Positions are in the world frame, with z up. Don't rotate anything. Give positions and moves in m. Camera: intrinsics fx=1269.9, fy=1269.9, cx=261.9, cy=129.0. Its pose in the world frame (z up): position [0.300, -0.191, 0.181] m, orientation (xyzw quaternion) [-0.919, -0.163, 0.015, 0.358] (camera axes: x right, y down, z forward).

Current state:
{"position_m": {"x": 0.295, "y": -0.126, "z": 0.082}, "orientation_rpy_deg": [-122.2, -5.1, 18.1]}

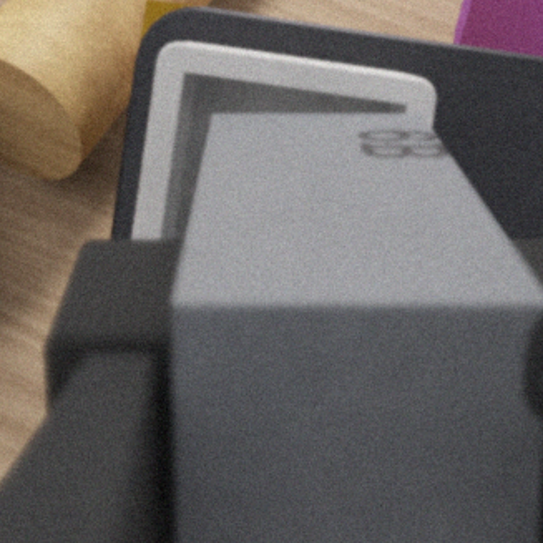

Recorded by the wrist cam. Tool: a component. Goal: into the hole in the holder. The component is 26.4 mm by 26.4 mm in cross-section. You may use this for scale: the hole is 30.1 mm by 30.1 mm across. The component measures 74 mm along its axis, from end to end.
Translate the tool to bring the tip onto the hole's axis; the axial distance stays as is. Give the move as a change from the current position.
{"x": -0.005, "y": -0.001, "z": 0.000}
